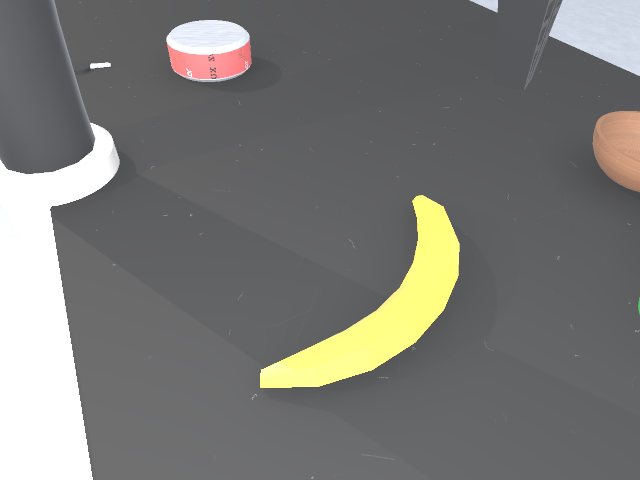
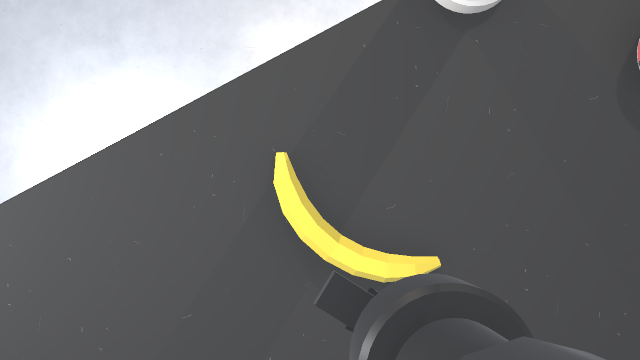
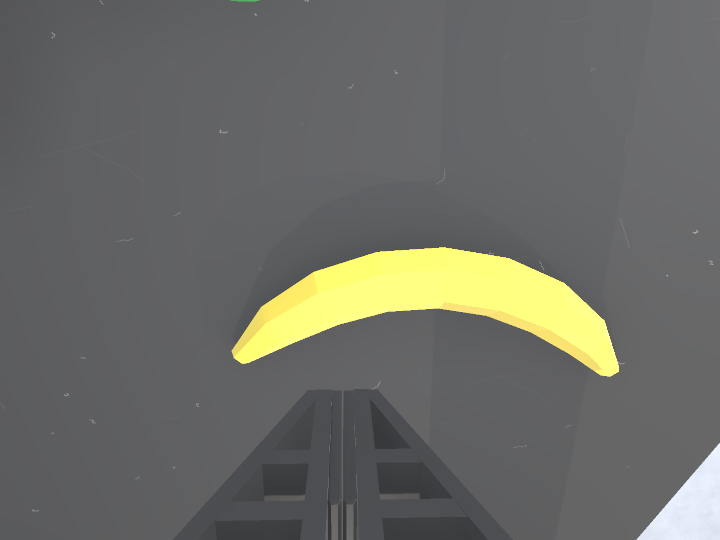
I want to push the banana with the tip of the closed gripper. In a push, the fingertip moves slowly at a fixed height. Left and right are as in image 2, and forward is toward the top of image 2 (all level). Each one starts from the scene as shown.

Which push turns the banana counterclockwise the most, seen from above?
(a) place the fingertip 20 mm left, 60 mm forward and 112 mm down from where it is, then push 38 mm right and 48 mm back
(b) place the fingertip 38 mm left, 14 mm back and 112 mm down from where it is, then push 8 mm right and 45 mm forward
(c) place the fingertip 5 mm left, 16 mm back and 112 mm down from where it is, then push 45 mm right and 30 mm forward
(c)
